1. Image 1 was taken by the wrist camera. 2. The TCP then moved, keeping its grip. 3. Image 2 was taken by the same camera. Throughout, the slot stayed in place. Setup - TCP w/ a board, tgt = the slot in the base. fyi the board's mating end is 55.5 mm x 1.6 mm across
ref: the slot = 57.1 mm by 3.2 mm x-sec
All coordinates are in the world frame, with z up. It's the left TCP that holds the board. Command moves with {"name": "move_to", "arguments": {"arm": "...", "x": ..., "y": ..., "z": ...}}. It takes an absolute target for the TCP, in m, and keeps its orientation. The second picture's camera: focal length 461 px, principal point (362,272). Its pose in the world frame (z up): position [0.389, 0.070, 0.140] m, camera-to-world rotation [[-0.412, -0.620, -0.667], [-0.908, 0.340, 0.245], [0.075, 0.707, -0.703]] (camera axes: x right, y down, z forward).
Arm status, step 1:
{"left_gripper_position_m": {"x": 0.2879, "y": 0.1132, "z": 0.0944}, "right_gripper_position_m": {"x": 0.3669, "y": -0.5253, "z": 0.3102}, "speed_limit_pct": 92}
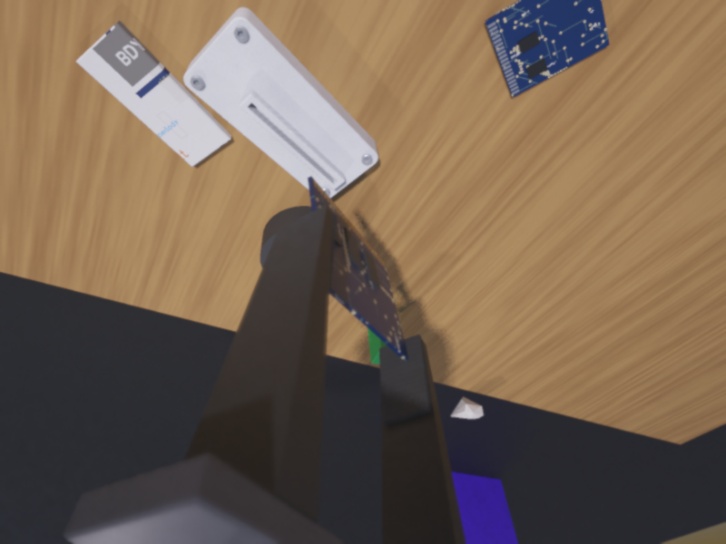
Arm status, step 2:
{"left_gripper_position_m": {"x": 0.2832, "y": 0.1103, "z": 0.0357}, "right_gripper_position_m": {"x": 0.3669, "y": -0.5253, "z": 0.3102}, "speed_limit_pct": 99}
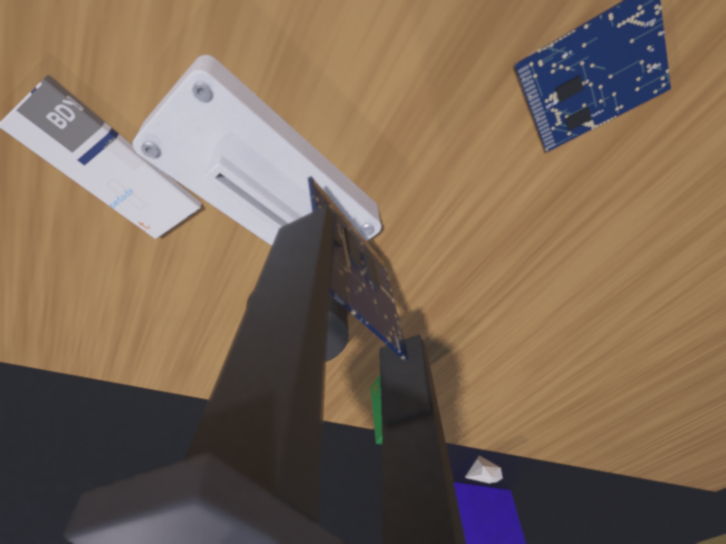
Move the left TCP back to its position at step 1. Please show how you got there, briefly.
Now at {"x": 0.2832, "y": 0.1103, "z": 0.0357}
Move by {"x": 0.0047, "y": 0.0029, "z": 0.0587}
x: 0.2832 + 0.0047 = 0.2879
y: 0.1103 + 0.0029 = 0.1132
z: 0.0357 + 0.0587 = 0.0944
Answer: {"name": "move_to", "arguments": {"arm": "left", "x": 0.2879, "y": 0.1132, "z": 0.0944}}
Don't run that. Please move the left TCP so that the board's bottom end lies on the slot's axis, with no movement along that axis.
{"name": "move_to", "arguments": {"arm": "left", "x": 0.2912, "y": 0.1367, "z": 0.0357}}
